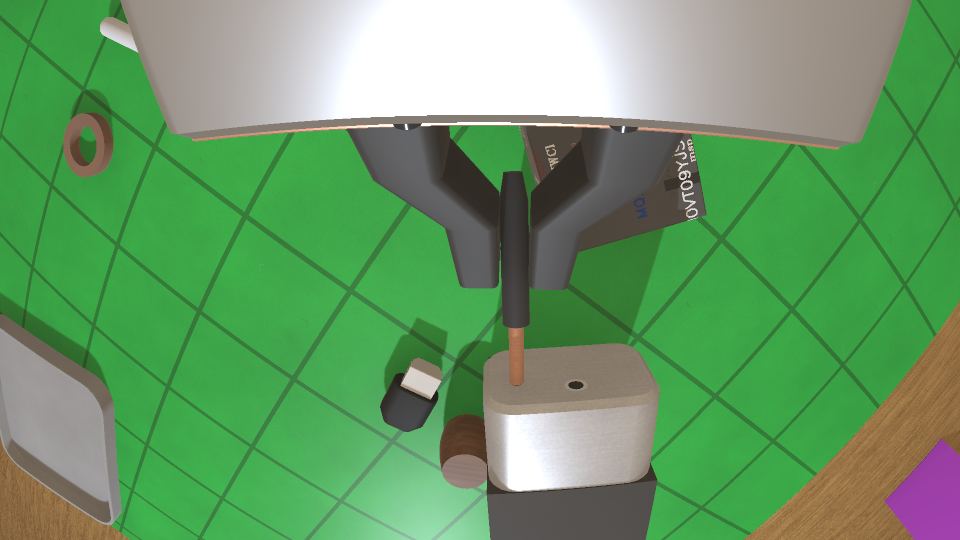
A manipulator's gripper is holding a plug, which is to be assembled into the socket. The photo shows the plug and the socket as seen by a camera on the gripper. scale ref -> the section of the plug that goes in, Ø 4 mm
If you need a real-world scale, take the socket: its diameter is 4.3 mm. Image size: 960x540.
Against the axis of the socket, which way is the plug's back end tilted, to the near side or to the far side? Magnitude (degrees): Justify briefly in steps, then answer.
Leading end at [516, 383]
50 mm back along its center line: [513, 200]
If it were straight, that would be at [508, 202]
The difference has a component of 2.2 px to the far side
At about 0.82 px/mm, that's 2.2 / 0.82 = 2.7 mm
Its back end leans asin(2.7 / 50) = 3° that way, so its leading end points to the near side
=> 3° to the far side
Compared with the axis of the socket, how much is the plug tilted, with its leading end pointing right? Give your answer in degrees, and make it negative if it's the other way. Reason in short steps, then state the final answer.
Leading end at [516, 383]
50 mm back along its center line: [513, 200]
If it were straight, that would be at [508, 202]
The difference has a component of 4.2 px right
At about 4.12 px/mm, that's 4.2 / 4.12 = 1.0 mm
Its back end leans asin(1.0 / 50) = 1° that way, so its leading end points left
=> -1
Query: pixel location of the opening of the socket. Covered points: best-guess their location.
[575, 385]
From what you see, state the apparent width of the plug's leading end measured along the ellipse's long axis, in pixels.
10
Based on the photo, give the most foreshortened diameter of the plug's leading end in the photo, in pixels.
5
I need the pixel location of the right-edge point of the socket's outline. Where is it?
[583, 385]
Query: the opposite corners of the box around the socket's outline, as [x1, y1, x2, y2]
[568, 381, 583, 389]
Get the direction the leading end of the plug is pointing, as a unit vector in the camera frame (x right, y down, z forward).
[0.04, 0.96, 0.27]
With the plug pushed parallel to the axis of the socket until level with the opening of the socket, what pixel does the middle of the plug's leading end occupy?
[516, 384]
